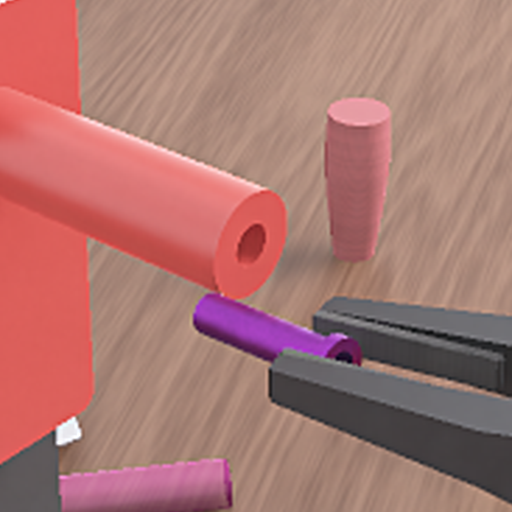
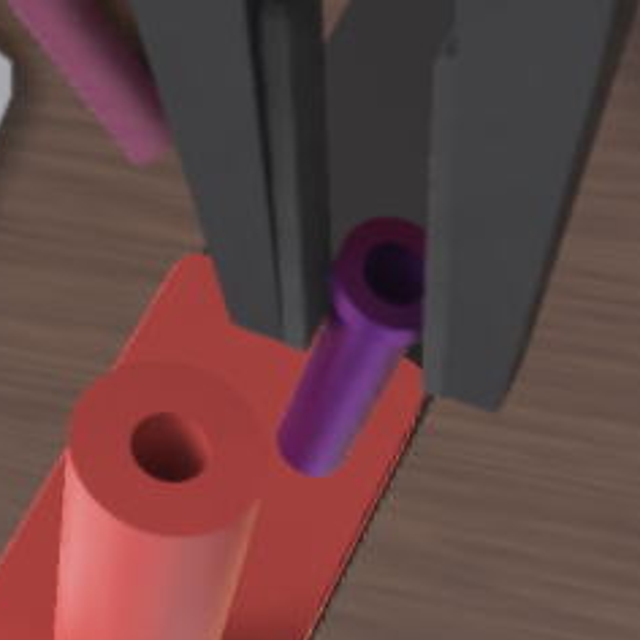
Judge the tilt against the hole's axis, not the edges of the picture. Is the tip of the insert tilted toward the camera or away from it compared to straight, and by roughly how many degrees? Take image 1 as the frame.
Away from the camera, 8°

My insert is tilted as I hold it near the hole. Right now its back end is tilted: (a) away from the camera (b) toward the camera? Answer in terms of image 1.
b

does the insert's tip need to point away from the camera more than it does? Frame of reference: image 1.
no

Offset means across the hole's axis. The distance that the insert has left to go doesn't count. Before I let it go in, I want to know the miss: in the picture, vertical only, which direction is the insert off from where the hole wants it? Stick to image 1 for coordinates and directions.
Down

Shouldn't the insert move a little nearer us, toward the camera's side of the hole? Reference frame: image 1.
No

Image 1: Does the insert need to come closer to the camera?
No.

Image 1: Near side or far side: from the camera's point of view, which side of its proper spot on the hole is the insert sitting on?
Near side
